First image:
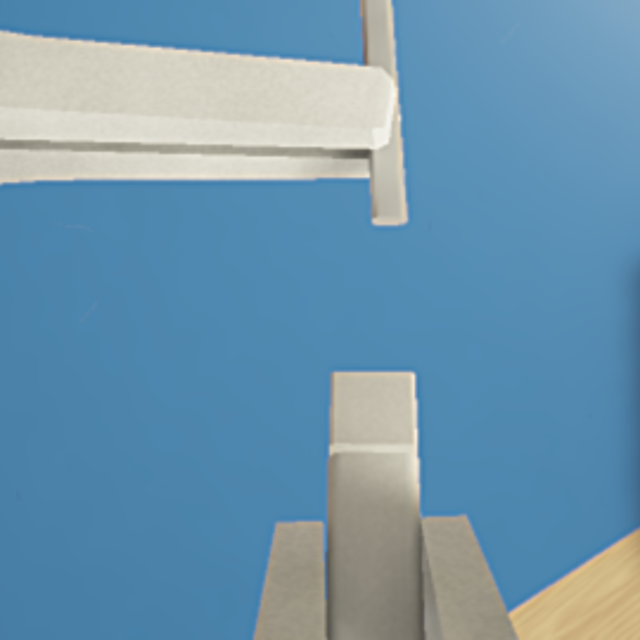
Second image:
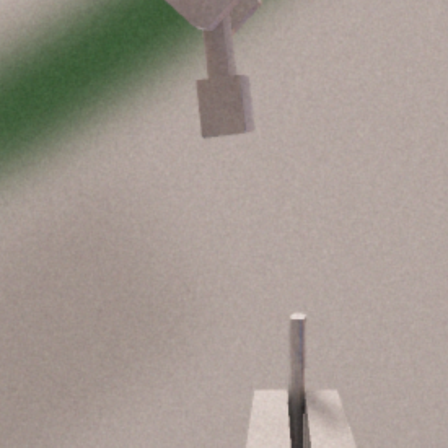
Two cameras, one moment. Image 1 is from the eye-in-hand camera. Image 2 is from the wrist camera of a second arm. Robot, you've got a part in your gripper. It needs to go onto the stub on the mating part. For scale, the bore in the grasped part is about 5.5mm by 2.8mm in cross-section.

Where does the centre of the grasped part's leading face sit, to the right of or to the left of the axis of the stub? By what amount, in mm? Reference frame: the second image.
12.1 mm left

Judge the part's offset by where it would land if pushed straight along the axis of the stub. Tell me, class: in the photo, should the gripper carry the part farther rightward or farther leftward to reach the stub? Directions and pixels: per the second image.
It should carry it farther rightward.

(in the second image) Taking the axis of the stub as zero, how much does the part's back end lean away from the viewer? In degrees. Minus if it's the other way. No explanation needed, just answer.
-1.0

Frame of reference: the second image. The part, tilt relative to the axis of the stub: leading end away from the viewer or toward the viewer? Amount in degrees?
1.0° away

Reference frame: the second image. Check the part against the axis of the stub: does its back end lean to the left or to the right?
left

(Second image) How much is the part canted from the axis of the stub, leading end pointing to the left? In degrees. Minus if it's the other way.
-8.5

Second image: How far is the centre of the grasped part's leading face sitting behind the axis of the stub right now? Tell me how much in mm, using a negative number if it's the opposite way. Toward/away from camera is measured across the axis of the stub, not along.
-2.5

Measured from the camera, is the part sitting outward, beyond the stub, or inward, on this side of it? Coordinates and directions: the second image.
Inward

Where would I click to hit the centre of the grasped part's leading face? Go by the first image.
[371, 386]

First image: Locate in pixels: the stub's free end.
[389, 220]

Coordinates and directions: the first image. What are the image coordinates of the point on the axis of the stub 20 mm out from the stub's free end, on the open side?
[398, 355]

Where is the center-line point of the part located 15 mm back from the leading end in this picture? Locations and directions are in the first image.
[373, 507]

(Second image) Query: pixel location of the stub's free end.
[297, 316]

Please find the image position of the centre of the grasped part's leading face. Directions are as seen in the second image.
[229, 134]

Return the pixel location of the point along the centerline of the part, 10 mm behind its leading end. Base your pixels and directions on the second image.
[222, 74]

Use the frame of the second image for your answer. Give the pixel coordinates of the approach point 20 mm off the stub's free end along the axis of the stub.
[300, 190]

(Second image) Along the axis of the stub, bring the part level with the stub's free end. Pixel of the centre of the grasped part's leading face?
[223, 317]

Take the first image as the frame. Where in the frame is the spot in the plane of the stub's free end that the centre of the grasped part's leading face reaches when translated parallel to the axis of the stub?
[361, 179]
